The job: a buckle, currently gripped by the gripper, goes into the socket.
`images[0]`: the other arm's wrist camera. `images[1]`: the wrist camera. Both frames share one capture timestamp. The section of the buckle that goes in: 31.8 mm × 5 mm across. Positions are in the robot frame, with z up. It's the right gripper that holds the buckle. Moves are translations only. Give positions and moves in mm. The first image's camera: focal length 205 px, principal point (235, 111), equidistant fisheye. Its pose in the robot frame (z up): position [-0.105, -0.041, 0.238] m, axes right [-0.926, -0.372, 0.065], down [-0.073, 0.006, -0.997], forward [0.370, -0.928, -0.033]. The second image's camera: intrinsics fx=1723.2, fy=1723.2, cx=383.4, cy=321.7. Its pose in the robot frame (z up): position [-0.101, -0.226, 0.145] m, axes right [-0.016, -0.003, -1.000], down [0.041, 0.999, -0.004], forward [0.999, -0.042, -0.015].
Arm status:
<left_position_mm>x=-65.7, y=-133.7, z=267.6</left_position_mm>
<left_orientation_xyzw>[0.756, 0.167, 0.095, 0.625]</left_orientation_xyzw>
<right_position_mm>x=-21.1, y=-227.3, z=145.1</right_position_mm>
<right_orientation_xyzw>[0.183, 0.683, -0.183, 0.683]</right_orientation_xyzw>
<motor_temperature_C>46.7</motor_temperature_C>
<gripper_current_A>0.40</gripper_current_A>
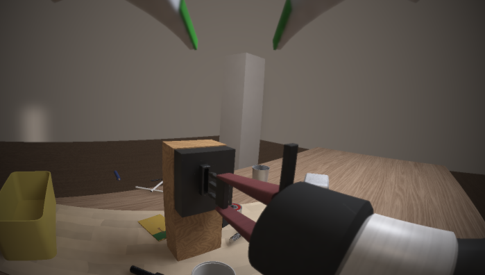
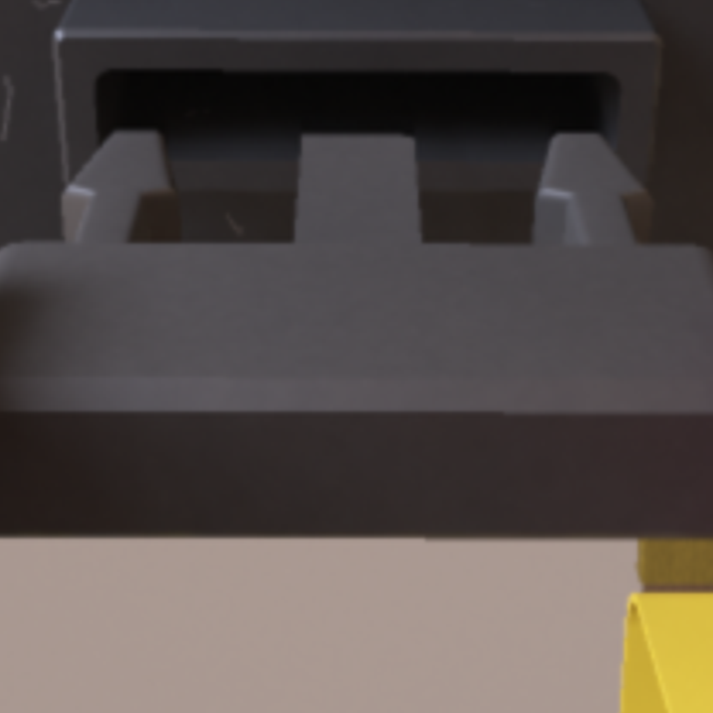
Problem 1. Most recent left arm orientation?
[0.756, 0.167, 0.095, 0.625]
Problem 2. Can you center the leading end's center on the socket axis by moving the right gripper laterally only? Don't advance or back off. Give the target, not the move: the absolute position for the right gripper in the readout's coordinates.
x=-21.1, y=-227.3, z=145.1
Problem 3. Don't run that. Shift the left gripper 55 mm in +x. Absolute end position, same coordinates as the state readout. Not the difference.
x=-10.7, y=-133.7, z=267.6
